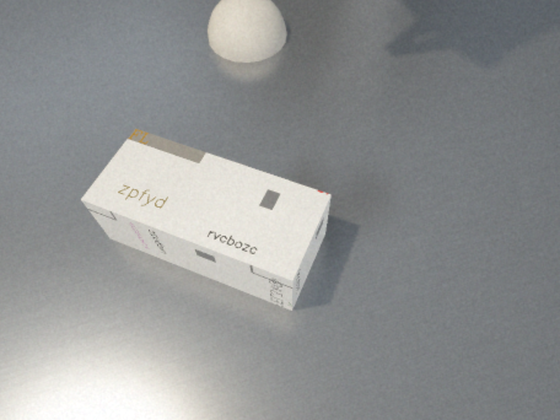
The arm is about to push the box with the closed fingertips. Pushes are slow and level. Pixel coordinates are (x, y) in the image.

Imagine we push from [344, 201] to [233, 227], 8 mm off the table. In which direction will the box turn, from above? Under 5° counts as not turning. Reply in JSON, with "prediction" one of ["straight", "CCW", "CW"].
{"prediction": "CW"}
